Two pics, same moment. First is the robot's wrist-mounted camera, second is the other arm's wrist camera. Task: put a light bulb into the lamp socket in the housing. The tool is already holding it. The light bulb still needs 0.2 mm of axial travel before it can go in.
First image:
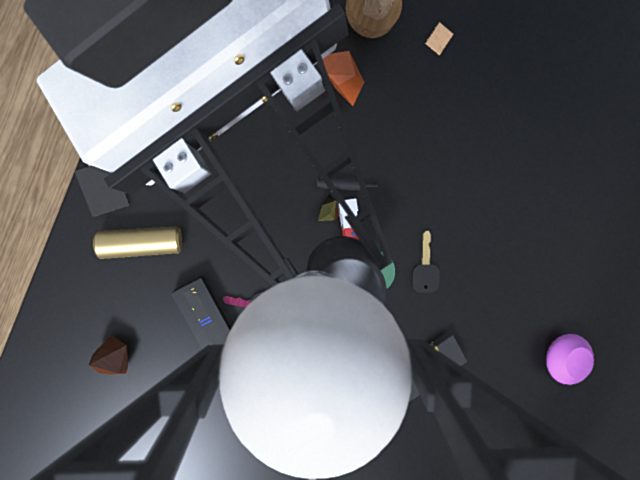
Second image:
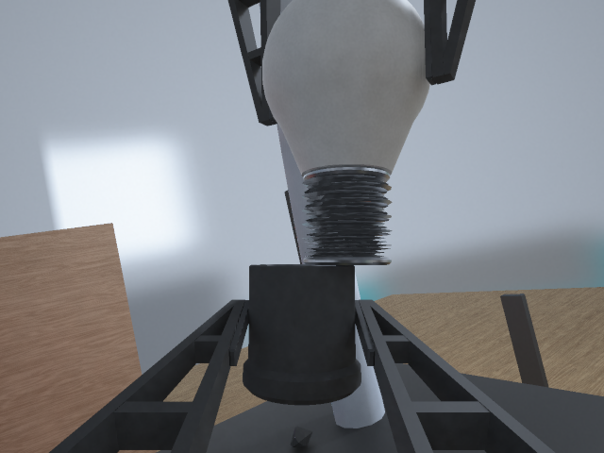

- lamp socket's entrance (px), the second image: (302,264)
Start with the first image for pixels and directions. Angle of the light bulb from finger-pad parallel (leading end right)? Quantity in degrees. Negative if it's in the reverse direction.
0
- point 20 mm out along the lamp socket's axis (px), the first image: (353,309)
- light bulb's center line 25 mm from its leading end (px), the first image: (314,324)
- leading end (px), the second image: (346,264)
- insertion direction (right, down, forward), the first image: [-0.02, -0.18, 0.98]
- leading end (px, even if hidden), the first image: (314,300)
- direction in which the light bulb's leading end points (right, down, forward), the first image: [-0.02, -0.18, 0.98]
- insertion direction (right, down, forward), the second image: [0.00, 1.00, -0.08]
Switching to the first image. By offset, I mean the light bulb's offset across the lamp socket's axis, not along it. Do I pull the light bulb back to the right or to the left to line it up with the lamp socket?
right
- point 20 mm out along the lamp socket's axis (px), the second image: (302,198)
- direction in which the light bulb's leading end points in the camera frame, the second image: [0.00, 1.00, -0.08]
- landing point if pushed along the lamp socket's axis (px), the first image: (314,300)
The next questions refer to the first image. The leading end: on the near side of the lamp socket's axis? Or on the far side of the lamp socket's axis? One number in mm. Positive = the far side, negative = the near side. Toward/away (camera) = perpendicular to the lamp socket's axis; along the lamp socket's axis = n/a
1.1
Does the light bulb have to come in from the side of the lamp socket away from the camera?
Yes
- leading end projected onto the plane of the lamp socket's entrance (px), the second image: (346,265)
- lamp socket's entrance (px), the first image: (348,292)
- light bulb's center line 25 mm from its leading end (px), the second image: (346,178)
